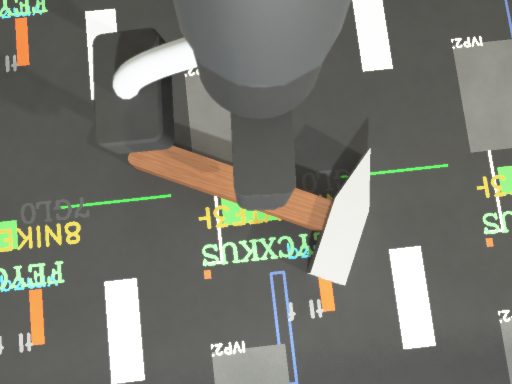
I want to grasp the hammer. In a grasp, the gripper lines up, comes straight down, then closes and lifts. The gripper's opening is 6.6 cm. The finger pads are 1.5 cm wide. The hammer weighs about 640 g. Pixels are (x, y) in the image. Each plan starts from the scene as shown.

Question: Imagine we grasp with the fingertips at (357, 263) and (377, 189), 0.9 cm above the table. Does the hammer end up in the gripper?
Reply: No.

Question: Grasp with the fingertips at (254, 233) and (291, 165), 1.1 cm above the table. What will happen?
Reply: It swings in the fingers, since they grip too far from its center of mass.
